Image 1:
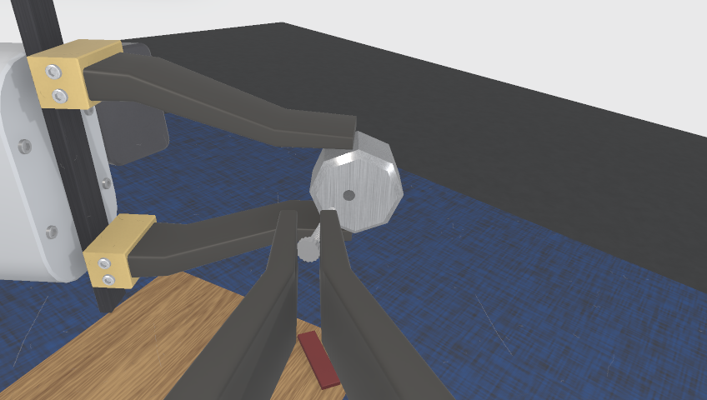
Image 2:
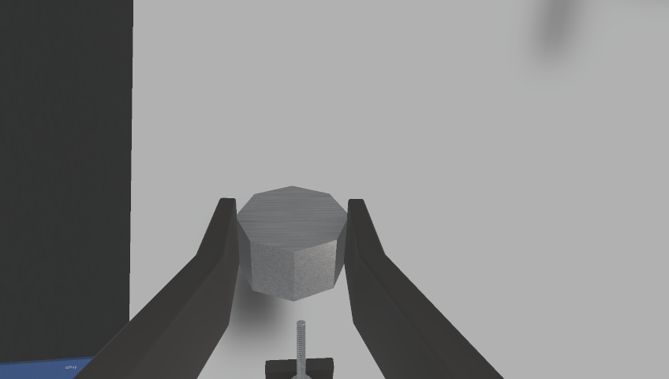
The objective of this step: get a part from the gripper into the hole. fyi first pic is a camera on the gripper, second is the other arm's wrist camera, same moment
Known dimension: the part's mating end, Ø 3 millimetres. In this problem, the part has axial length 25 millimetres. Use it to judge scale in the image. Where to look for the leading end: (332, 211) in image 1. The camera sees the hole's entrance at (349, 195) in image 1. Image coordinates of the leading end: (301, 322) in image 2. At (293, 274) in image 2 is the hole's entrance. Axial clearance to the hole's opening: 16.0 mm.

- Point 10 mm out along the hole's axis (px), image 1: (349, 209)
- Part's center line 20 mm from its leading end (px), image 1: (313, 242)
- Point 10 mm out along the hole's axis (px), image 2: (293, 297)
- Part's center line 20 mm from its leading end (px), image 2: (301, 373)
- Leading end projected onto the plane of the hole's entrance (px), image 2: (302, 285)
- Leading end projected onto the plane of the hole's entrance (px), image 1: (333, 188)

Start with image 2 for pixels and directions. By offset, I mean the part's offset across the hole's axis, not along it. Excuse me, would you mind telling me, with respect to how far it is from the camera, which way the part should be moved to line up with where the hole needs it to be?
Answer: Farther from the camera

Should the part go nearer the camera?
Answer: No

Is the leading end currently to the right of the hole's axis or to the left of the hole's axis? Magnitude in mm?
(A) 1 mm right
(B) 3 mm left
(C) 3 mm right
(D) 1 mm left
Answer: C

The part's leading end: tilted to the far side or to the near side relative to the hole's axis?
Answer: Far side

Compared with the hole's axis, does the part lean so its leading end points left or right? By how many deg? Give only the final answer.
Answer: Left, 1°
